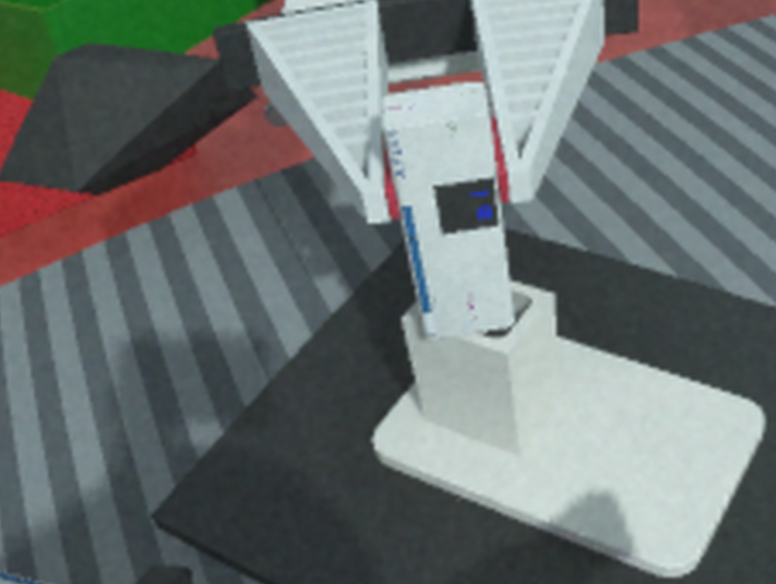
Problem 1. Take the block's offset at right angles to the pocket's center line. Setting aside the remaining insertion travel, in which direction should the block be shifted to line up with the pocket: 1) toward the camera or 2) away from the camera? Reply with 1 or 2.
2
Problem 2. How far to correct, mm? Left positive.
-3 mm
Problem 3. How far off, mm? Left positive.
3 mm
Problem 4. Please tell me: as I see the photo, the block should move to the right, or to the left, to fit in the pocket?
To the right
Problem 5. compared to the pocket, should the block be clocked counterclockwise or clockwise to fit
clockwise
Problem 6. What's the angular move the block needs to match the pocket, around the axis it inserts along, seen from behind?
37 degrees clockwise
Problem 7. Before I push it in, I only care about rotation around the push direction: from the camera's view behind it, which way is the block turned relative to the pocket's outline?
Counterclockwise
